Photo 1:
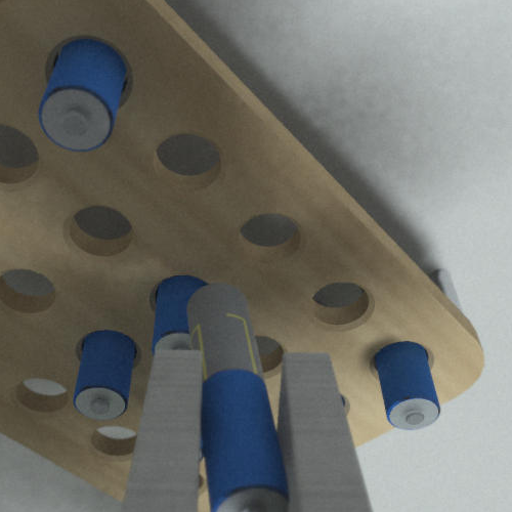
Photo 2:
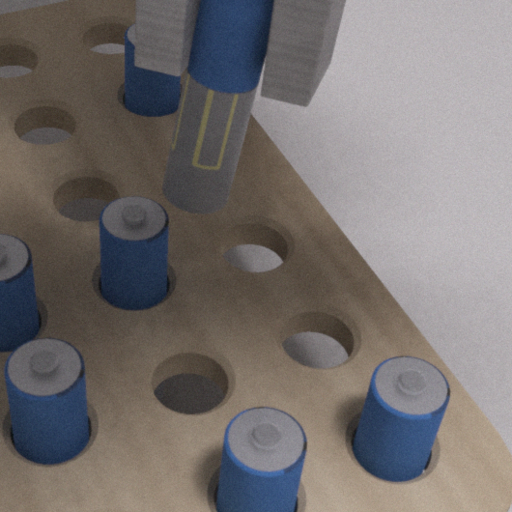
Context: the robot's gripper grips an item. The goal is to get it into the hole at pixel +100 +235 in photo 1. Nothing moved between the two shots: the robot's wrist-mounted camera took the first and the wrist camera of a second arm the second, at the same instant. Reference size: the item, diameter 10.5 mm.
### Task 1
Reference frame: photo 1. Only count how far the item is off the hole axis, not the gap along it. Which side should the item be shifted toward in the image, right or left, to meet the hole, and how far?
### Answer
Left, 22 mm
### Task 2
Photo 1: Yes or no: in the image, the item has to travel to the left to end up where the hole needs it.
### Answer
Yes
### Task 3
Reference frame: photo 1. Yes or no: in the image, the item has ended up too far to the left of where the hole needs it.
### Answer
No
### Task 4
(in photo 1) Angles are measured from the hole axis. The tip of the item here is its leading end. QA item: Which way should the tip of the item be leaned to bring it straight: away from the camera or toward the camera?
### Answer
The tip should be leaned 7° toward the camera.
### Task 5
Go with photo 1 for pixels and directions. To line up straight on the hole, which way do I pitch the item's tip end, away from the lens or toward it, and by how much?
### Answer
Toward the lens, 7°
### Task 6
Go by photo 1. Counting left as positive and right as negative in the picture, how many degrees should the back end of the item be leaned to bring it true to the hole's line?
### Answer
6°
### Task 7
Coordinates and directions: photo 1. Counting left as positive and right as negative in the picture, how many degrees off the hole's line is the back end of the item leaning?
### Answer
-6°
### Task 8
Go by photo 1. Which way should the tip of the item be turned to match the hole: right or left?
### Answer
Right
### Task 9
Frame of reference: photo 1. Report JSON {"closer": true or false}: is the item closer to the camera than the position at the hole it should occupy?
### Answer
{"closer": false}
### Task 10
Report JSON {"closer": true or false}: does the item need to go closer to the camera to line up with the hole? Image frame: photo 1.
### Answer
{"closer": true}
